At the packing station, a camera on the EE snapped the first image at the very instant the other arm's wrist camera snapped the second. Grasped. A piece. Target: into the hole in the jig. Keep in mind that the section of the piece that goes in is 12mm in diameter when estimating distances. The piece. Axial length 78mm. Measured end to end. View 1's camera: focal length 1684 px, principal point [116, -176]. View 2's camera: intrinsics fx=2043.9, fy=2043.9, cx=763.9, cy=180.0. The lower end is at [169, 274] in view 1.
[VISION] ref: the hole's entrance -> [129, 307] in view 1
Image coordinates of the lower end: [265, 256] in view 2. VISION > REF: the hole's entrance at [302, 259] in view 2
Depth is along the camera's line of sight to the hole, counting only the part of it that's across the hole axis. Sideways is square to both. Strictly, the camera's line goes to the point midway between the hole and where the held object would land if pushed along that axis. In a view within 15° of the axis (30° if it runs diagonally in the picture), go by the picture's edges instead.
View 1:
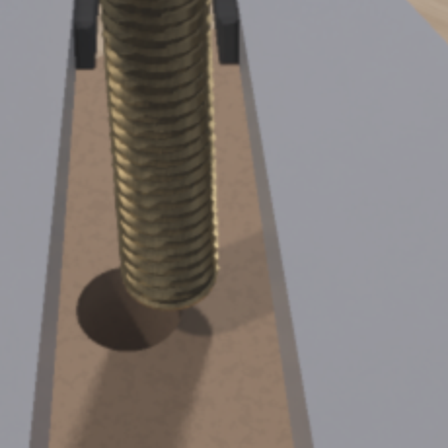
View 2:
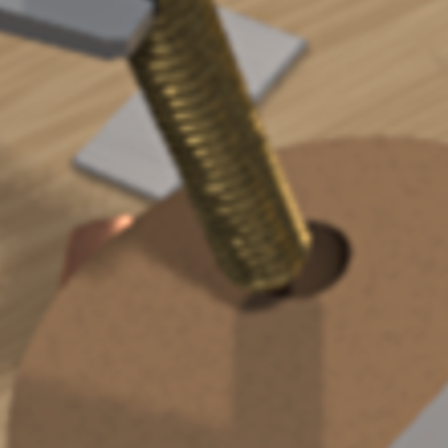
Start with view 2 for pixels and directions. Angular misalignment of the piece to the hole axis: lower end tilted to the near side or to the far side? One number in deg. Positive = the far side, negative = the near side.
0
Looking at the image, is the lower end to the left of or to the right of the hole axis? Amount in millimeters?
Left, 4.4 mm
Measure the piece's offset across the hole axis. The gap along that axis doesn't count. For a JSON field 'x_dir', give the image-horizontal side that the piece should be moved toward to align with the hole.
right
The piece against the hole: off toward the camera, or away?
toward the camera
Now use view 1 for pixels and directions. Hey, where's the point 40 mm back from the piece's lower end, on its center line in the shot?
[156, 24]
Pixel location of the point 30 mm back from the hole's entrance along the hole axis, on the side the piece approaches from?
[116, 134]
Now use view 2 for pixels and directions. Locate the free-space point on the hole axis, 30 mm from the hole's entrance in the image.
[245, 114]
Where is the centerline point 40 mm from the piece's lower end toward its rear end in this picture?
[178, 49]
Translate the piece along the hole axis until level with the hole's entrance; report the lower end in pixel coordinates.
[278, 288]
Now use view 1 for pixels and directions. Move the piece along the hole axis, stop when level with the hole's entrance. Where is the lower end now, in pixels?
[171, 312]
